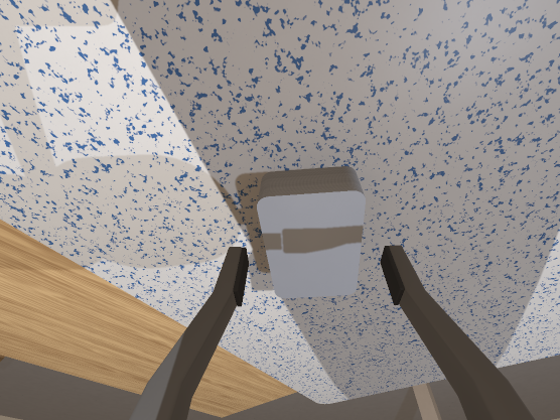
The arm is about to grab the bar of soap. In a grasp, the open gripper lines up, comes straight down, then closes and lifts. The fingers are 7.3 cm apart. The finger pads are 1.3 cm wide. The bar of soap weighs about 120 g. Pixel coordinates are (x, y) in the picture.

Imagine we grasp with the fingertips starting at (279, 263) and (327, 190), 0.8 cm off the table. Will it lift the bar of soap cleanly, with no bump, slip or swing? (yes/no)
no
